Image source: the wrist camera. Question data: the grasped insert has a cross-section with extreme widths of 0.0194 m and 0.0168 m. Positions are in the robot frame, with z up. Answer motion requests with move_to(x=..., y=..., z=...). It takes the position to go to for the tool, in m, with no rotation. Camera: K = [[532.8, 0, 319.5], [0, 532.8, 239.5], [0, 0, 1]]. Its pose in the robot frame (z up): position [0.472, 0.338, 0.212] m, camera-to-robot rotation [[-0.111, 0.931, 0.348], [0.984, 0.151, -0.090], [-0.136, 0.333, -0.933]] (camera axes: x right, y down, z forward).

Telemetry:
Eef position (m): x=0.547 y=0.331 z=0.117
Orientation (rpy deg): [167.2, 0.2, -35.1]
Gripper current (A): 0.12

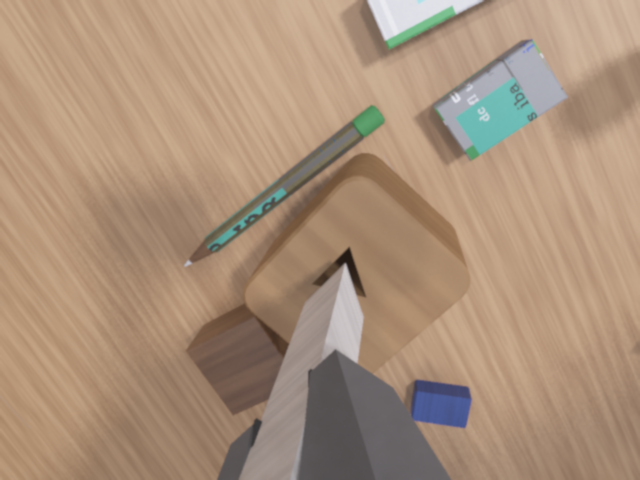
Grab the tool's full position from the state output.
x=0.547 y=0.331 z=0.117
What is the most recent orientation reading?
[167.2, 0.2, -35.1]
